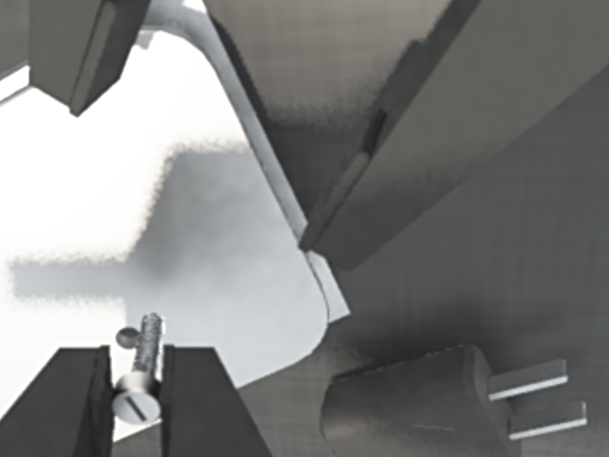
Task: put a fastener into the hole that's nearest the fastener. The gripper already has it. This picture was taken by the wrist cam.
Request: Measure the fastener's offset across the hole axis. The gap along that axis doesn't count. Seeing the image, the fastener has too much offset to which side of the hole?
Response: The right

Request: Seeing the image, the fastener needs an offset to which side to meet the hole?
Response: The left

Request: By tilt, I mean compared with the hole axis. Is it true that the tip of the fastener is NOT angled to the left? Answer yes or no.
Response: yes

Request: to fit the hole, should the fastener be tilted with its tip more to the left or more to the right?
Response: left

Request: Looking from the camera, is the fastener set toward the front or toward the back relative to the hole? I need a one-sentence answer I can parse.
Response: It is set toward the front.

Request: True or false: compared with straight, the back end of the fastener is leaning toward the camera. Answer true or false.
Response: false

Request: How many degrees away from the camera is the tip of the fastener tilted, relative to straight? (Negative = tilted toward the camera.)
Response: -8.7°
